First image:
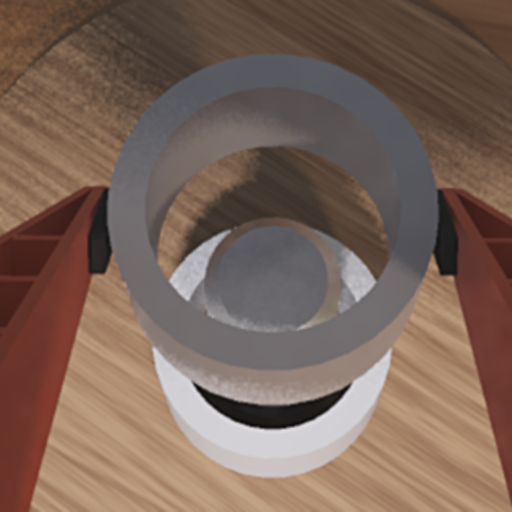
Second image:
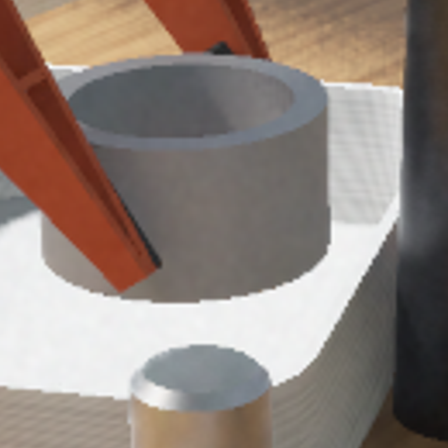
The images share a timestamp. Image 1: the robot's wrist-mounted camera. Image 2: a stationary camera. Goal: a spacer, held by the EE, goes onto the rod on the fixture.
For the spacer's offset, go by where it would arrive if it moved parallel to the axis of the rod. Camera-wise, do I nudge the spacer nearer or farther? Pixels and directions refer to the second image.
nearer

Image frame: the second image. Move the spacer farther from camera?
No

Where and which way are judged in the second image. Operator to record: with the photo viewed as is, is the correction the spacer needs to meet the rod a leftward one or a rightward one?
Rightward

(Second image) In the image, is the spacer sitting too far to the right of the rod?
No

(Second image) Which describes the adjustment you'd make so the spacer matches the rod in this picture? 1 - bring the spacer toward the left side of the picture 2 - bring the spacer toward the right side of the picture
2
